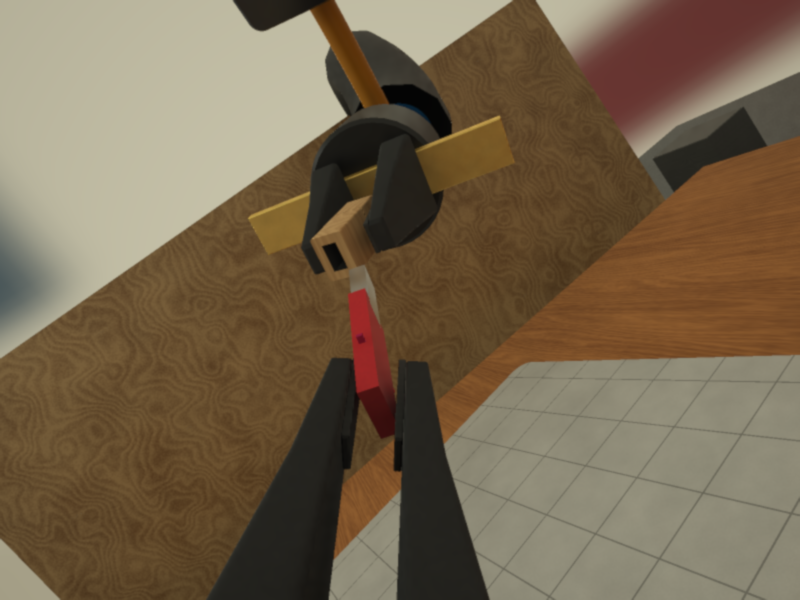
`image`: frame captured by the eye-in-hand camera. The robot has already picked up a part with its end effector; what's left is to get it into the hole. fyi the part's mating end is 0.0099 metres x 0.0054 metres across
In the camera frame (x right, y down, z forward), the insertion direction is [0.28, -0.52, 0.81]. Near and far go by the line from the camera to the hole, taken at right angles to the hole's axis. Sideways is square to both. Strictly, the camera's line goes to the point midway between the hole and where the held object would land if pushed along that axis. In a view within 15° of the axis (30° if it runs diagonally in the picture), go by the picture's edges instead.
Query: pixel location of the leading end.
(361, 278)
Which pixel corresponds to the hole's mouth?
(334, 257)
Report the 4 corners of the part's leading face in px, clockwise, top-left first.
(349, 269), (364, 264), (373, 287), (359, 292)
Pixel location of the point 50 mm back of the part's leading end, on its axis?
(375, 381)
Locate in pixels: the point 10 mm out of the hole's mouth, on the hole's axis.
(323, 271)
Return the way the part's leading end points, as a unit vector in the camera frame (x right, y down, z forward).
[-0.13, -0.55, 0.82]
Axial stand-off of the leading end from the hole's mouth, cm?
0.60 cm
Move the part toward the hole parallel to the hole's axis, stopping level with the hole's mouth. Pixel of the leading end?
(367, 269)
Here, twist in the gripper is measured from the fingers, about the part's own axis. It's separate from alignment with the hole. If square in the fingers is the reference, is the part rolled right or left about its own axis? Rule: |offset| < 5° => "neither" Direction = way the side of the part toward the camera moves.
left
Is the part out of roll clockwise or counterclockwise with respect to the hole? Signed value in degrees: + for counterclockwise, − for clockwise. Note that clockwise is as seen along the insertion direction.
-6
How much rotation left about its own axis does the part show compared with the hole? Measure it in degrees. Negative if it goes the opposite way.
-6
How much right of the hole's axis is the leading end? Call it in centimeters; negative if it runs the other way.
1.14
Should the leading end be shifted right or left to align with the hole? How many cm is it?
left, 1.14 cm
